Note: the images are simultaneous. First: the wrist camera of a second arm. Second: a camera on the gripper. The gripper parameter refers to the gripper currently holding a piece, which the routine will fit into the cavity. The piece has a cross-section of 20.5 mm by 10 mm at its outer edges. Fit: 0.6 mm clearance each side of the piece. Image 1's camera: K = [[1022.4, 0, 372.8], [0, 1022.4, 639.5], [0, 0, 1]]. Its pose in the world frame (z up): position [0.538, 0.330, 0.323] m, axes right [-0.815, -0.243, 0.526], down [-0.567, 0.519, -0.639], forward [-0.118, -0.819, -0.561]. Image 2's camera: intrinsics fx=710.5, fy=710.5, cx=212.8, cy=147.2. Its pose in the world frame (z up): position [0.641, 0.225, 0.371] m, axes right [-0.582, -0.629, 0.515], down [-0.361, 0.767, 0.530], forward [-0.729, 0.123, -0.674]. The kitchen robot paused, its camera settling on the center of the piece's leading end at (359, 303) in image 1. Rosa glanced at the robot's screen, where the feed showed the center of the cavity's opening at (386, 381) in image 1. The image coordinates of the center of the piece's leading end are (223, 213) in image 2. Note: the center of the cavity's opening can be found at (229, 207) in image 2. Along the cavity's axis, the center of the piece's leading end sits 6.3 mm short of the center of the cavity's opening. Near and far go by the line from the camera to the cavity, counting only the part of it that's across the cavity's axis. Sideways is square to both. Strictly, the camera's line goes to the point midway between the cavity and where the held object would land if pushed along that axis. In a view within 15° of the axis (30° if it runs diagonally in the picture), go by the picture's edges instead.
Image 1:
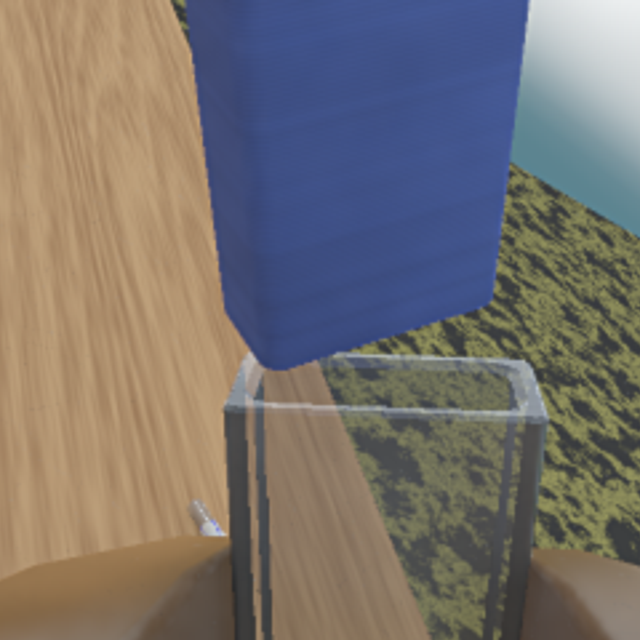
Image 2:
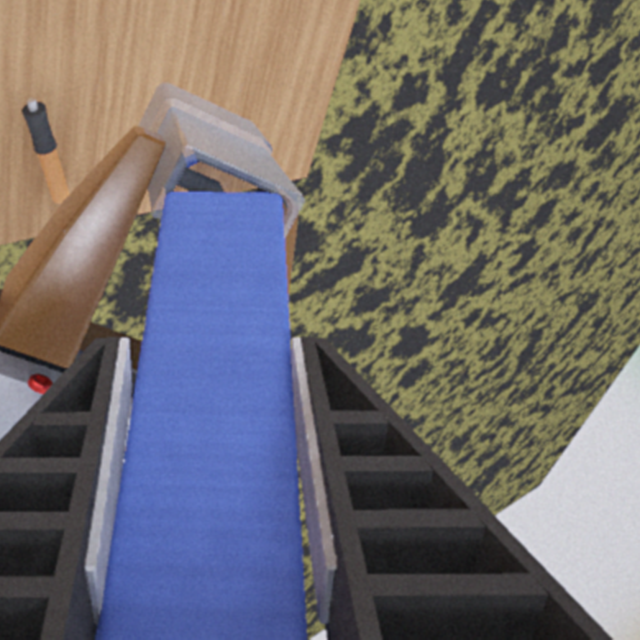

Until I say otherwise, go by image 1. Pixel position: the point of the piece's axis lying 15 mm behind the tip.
(359, 118)
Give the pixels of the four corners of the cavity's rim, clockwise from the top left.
(265, 356), (509, 364), (522, 408), (250, 399)
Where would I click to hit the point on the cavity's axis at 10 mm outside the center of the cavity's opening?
(391, 256)
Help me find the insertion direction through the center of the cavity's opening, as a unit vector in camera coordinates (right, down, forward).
[-0.03, 0.84, 0.54]
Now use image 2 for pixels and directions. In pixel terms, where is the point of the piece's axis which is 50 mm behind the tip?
(210, 485)
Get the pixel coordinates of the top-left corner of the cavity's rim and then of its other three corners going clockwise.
(190, 158), (293, 203), (266, 253), (164, 211)
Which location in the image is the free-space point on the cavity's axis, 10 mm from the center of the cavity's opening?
(238, 227)
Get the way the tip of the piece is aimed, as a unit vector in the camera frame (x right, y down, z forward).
[0.04, -0.57, 0.82]
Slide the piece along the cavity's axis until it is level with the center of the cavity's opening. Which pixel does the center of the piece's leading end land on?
(218, 201)
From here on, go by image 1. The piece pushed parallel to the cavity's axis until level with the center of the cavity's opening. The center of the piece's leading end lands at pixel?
(358, 379)
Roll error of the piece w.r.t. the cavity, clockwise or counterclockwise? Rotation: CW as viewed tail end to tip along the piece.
Counterclockwise
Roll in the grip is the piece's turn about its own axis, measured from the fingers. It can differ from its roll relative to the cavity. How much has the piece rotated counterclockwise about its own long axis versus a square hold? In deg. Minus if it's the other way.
1
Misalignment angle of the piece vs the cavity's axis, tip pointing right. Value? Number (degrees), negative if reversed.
1
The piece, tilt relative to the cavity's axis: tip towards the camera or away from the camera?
Away
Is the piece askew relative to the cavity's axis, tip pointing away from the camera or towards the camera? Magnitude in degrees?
Away, 22°
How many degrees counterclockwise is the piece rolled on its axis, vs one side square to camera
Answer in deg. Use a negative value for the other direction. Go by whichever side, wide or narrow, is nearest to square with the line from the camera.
26
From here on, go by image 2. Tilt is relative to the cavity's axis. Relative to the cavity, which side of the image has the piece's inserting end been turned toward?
Right
